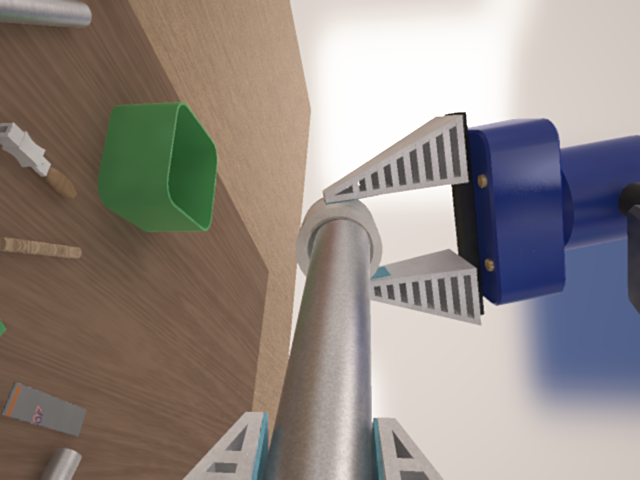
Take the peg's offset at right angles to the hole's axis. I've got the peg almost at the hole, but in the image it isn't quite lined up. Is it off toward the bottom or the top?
top

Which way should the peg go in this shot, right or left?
It should go left.

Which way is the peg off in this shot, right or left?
It's off to the right.

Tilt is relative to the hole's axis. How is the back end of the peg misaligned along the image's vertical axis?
Tilted down

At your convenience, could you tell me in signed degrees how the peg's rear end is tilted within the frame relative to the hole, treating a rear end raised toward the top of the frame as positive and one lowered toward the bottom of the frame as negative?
-13.6°

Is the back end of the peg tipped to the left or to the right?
left

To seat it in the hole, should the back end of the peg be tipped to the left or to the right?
right

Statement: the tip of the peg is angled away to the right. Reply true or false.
true
